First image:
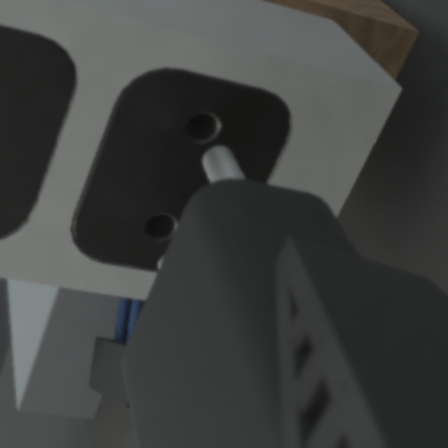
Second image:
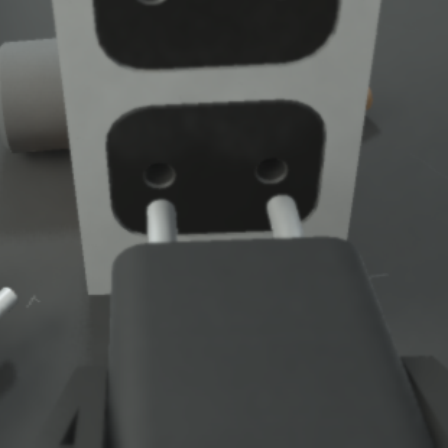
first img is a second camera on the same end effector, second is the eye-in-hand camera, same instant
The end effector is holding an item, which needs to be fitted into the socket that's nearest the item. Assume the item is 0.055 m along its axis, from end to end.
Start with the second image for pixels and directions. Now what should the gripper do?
It's lined up and straight, so slide it straight in.

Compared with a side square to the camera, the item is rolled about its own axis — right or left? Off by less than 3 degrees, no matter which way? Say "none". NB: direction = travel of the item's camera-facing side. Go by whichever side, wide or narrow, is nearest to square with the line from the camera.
Right
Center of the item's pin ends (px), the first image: (193, 210)
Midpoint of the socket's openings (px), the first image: (181, 179)
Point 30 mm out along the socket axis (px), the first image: (235, 322)
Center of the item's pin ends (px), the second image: (220, 206)
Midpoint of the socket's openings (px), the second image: (215, 173)
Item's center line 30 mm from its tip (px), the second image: (248, 374)
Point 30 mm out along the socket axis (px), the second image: (239, 319)
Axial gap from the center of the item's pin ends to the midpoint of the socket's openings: 8 mm
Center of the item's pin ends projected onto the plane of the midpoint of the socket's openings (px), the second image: (215, 173)
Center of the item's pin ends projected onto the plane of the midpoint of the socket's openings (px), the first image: (181, 179)
